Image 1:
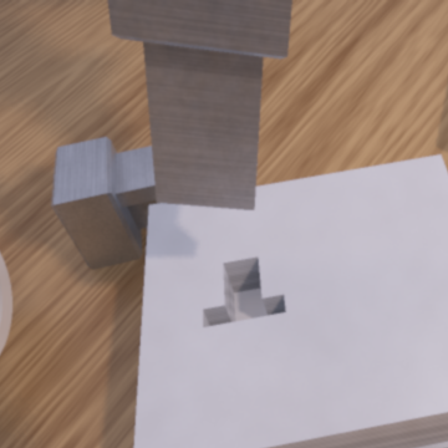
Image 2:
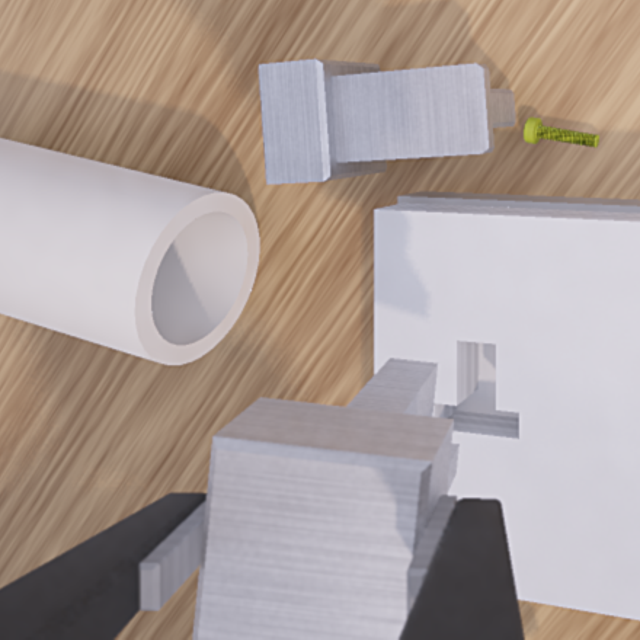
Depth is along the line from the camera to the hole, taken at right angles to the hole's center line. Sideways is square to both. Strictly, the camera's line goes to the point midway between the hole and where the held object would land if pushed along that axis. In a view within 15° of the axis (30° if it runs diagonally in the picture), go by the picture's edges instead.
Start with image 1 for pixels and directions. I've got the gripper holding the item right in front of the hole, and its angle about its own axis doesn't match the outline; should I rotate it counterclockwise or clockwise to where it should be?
Rotate it 6° counterclockwise.

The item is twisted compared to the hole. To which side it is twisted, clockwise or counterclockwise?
Clockwise

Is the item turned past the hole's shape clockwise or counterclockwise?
clockwise

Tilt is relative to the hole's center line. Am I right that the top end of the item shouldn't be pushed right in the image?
Yes

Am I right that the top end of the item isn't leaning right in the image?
No

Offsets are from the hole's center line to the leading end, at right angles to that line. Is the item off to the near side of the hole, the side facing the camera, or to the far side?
far

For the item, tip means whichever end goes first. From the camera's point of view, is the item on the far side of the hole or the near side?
The far side
